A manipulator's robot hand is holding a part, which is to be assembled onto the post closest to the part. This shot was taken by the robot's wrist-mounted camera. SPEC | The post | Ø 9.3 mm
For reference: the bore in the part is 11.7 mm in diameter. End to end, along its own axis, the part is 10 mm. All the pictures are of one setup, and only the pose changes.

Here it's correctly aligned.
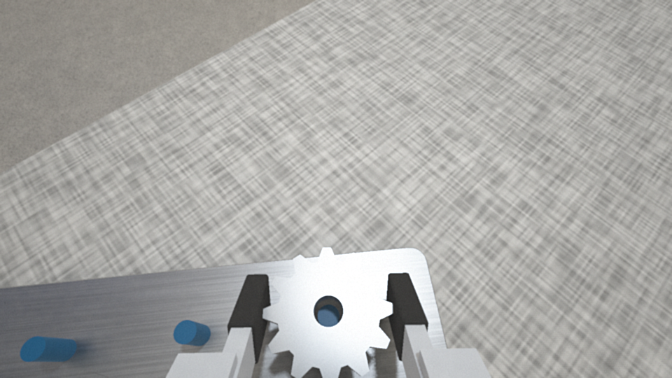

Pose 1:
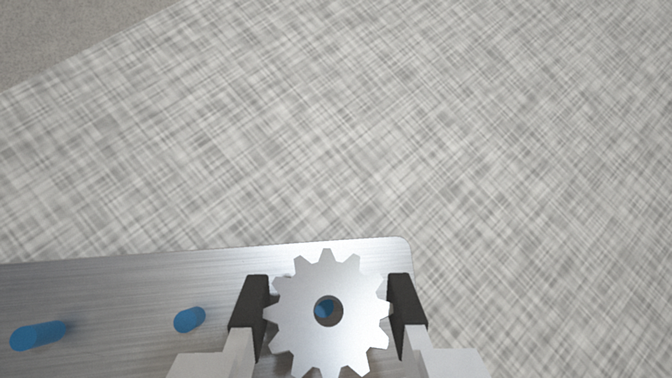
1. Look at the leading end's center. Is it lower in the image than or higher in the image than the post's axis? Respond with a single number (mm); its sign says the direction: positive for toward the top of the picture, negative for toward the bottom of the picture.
-1.6
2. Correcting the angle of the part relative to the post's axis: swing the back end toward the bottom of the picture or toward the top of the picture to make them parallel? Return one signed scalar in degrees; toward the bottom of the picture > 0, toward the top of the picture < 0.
+12
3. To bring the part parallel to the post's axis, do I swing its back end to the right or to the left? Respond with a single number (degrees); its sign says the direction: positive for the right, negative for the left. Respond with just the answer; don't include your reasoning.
+8
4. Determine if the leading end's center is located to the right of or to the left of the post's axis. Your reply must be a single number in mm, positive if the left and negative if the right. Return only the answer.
+0.1
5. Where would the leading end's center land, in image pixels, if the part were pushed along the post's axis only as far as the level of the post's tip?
[323, 310]
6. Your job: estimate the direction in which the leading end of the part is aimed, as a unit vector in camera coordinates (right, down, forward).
[-0.02, 0.46, 0.89]

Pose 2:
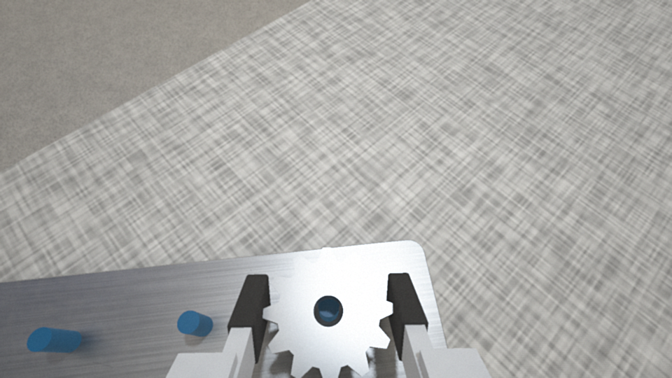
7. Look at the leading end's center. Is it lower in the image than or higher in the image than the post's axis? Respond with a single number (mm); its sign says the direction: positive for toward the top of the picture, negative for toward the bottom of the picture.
-4.3
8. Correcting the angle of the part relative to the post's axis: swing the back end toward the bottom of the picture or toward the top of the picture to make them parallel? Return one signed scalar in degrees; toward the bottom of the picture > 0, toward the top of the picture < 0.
0
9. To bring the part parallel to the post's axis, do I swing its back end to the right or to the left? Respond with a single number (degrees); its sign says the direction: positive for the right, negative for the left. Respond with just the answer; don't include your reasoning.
0
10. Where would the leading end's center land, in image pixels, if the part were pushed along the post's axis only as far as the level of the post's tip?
[328, 316]
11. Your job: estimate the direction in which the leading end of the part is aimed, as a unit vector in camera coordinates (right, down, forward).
[-0.01, 0.47, 0.88]

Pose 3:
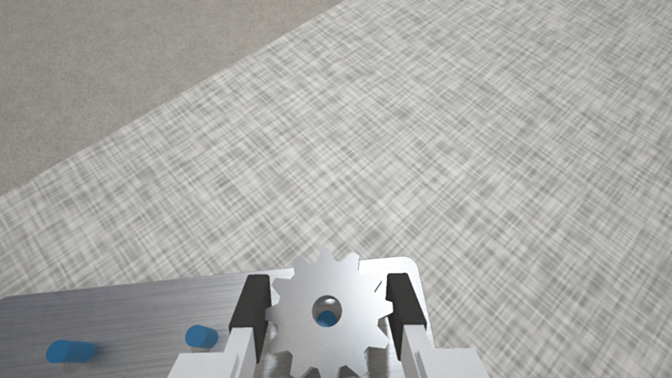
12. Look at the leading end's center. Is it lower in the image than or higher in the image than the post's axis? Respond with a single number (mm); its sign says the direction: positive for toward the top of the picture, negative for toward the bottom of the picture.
+0.5
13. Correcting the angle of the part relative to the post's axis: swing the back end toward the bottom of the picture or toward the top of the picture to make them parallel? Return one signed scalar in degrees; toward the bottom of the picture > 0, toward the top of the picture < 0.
0
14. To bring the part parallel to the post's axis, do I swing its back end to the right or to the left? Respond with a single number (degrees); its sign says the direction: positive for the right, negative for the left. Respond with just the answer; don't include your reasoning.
+7
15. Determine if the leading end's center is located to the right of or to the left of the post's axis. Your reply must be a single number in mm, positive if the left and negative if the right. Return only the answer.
-1.4
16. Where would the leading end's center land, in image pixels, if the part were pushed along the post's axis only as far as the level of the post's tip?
[329, 319]
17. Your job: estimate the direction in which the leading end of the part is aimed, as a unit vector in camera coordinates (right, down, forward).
[0.10, 0.46, 0.88]

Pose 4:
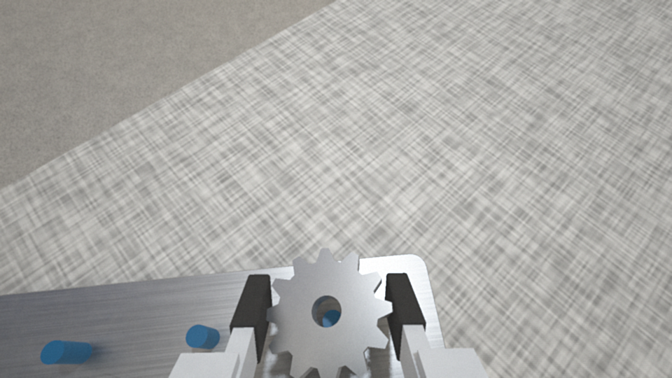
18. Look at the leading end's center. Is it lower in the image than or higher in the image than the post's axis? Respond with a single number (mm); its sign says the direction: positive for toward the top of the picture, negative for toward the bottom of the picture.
+1.0
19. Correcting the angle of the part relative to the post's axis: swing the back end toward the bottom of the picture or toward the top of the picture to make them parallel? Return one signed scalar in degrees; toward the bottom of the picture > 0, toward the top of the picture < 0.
0
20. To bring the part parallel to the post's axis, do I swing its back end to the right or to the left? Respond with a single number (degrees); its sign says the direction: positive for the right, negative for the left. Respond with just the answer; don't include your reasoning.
+9
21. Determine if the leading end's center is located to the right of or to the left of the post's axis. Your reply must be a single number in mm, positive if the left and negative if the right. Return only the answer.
+1.3
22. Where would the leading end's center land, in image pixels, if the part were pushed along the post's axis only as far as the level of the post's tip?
[330, 318]
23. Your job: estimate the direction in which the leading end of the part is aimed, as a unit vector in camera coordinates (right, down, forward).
[0.13, 0.45, 0.88]

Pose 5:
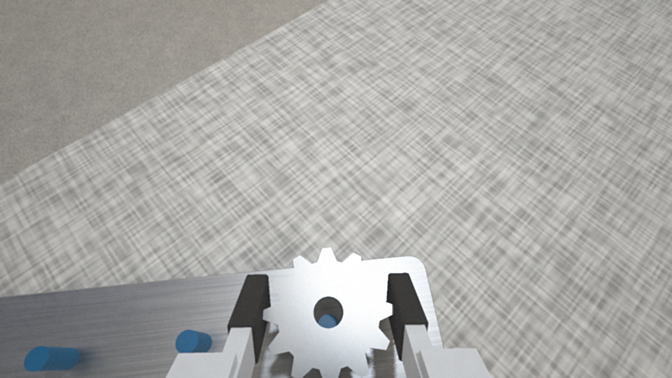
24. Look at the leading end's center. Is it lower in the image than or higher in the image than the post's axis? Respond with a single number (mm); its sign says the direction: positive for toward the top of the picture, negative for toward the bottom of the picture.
+3.4
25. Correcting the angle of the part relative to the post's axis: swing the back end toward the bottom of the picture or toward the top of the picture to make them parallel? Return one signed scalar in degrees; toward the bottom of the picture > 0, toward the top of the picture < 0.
-2
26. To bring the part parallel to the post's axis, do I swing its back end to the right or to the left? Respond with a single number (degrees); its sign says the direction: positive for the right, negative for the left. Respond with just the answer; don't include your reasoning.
0
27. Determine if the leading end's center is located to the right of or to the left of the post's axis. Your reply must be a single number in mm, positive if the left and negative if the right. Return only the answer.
0.0
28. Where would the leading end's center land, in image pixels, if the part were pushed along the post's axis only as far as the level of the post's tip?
[328, 317]
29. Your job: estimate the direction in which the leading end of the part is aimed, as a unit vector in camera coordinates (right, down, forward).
[-0.01, 0.43, 0.90]

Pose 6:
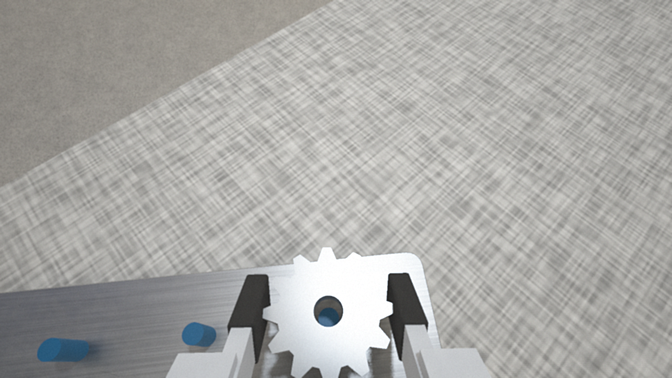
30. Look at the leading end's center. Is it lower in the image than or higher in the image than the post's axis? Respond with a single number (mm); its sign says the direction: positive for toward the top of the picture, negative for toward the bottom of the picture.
0.0
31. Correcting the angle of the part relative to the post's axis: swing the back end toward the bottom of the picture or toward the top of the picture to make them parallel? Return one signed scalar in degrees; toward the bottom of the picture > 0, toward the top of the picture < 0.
0
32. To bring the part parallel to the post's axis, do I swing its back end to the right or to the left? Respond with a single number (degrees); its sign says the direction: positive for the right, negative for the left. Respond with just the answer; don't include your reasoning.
0
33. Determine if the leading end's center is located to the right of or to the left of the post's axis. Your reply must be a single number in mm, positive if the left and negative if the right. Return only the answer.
0.0
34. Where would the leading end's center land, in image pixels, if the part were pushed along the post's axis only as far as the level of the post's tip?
[328, 318]
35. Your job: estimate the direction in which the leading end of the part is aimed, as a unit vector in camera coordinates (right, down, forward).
[-0.02, 0.46, 0.89]

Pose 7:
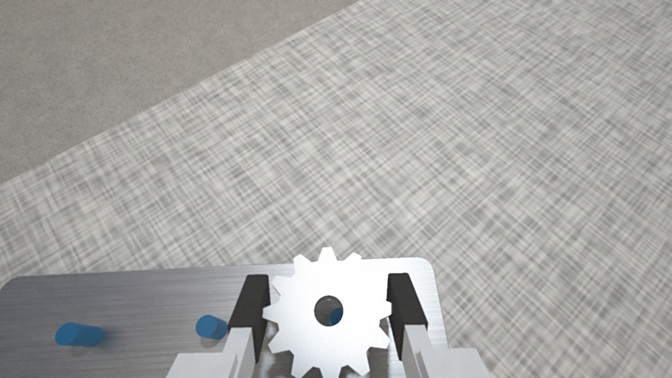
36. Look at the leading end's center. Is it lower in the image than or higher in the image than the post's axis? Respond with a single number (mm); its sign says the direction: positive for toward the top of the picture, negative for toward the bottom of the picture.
-0.3
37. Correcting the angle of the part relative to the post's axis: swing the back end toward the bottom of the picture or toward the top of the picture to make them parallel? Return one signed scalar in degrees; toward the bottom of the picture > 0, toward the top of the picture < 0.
0
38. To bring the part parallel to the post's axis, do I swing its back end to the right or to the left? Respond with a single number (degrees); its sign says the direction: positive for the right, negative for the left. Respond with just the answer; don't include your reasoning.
-1
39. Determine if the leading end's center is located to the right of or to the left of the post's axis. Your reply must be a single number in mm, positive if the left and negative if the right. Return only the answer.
+5.6
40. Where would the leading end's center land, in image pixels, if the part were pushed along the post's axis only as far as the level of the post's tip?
[327, 318]
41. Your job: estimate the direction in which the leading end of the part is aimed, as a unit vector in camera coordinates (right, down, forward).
[-0.05, 0.47, 0.88]
